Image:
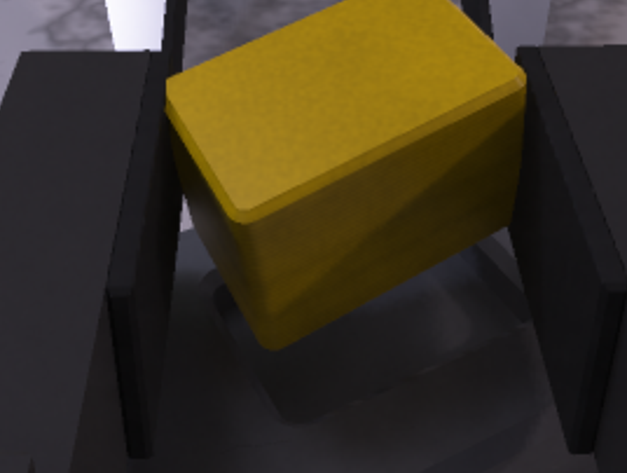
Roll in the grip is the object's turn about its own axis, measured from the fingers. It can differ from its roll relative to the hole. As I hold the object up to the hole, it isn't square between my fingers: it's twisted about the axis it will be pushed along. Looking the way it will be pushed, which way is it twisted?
Counterclockwise
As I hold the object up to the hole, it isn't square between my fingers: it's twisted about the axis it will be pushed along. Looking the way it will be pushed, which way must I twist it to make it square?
Clockwise
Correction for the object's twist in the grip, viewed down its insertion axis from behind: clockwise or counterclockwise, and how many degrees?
Clockwise 27°
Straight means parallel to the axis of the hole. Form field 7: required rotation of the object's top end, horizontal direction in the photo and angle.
Right, 5°
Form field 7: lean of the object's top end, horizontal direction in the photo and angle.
Left, 5°
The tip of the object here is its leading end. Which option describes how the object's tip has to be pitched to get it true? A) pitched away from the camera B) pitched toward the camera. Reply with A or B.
B
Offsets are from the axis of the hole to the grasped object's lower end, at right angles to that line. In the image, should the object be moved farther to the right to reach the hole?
Yes
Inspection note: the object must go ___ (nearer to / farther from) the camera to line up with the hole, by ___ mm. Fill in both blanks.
Nearer to, 1.6 mm
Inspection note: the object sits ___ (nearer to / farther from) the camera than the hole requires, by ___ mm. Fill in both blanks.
Farther from, 1.6 mm
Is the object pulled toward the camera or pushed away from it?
pushed
